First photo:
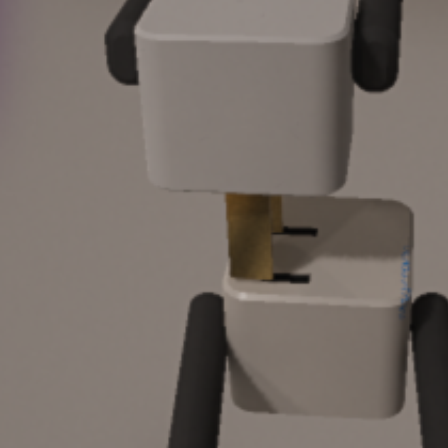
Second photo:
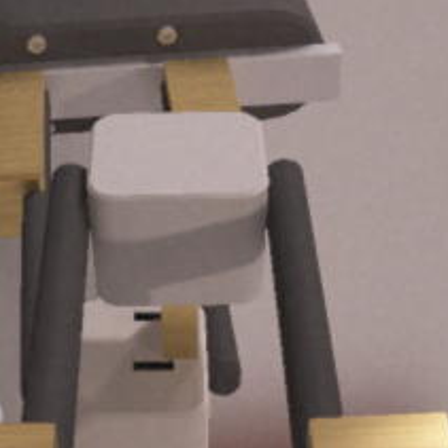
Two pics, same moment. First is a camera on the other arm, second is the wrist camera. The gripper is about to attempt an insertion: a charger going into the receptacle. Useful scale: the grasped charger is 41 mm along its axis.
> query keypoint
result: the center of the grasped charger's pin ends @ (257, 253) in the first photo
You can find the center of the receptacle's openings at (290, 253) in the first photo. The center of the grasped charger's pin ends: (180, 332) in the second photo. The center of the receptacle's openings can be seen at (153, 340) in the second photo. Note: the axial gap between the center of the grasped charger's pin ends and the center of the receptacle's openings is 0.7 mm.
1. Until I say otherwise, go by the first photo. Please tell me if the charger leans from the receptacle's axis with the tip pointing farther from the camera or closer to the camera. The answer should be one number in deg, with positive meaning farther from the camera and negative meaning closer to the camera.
0

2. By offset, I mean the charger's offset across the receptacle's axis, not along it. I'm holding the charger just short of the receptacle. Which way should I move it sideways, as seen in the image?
Right.

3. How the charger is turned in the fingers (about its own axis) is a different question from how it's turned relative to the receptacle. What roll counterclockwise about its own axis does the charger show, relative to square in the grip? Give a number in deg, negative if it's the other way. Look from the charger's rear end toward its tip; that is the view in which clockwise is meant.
0

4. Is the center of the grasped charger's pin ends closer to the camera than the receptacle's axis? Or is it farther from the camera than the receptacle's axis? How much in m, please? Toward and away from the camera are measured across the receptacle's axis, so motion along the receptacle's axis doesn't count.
0.0006 m closer
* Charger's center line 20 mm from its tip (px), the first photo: (253, 139)
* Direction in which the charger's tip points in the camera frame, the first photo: [0.00, 0.78, 0.62]
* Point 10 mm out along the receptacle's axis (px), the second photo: (151, 301)
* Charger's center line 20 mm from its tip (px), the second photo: (178, 250)
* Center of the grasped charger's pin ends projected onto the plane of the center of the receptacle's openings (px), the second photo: (180, 334)
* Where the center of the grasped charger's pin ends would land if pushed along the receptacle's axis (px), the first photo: (257, 257)

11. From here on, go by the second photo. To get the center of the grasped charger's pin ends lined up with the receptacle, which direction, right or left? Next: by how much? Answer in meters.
0.0050 m left
